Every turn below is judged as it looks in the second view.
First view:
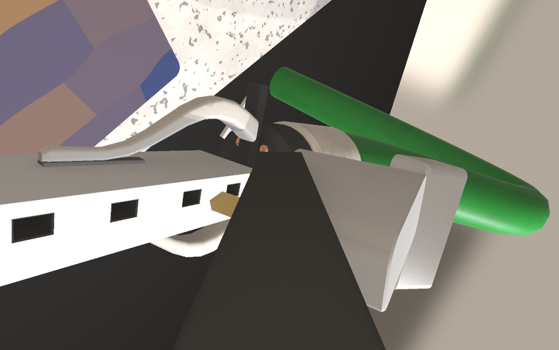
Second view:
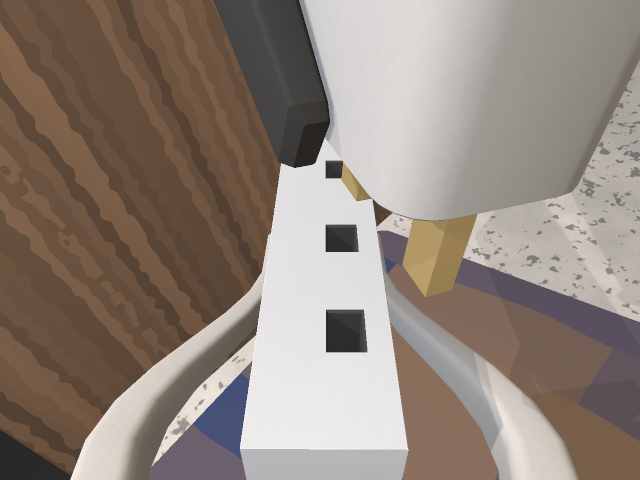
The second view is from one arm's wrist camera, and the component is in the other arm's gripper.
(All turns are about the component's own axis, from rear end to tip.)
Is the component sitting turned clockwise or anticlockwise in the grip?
anticlockwise

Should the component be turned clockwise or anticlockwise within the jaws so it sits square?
clockwise
